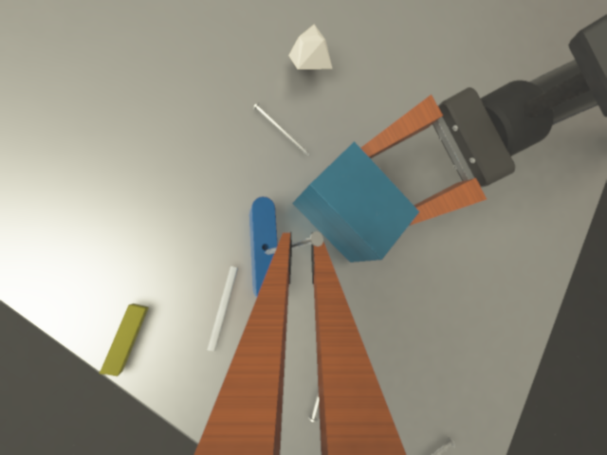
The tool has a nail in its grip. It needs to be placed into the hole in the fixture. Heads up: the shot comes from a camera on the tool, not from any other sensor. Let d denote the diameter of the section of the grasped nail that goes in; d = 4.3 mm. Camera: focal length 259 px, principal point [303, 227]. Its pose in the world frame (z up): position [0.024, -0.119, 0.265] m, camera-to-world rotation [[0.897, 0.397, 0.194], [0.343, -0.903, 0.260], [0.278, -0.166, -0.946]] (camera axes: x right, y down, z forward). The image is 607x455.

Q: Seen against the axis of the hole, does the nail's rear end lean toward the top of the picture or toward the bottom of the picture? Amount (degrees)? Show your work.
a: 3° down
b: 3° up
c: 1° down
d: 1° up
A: Tip at [265, 253]
50 mm back along its center line: [294, 245]
If it were straight, that would be at [275, 247]
The difference has a component of 3.5 px toward the top of the picture
At about 1.41 px/mm, that's 3.5 / 1.41 = 2.5 mm
Its rear end leans asin(2.5 / 50) = 3° that way, so its tip points toward the bottom of the picture
Answer: b
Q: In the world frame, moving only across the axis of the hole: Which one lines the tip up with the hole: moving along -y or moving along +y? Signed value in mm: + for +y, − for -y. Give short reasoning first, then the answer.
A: Move right ≈ 0.2 mm, along [0.93, 0.36, 0.00]
Move toward the bottom of the picture ≈ -5.6 mm, along [0.36, -0.93, 0.00]
y: 0.2 × 0.36 + -5.6 × -0.93 = 5.3 mm
Answer: 5.3
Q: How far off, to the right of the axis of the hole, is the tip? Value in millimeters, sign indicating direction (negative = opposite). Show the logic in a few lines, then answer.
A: Tip at [265, 253], hole at [265, 247]
Gap along the axis ≈ 4.4 mm
Pushed straight in, it lands at [264, 253]
Its miss has a component of 0.2 px left
Scale that way ≈ 1.12 px/mm
Offset = 0.2 / 1.12 = 0.2 mm
Answer: -0.2
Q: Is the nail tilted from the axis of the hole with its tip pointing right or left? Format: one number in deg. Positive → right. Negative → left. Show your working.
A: Tip at [265, 253]
50 mm back along its center line: [294, 245]
If it were straight, that would be at [275, 247]
The difference has a component of 19.4 px right
At about 1.38 px/mm, that's 19.4 / 1.38 = 14.1 mm
Its rear end leans asin(14.1 / 50) = 16° that way, so its tip points left
Answer: -16
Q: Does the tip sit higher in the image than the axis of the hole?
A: No
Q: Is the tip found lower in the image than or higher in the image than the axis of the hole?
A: Lower
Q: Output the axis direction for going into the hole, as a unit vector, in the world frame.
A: [0.00, 0.00, -1.00]
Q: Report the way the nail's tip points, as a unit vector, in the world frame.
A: [-0.24, -0.15, -0.96]
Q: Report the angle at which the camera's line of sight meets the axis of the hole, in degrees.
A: 10°
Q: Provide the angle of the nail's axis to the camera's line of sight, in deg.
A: 25°
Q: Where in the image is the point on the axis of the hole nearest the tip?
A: [265, 246]
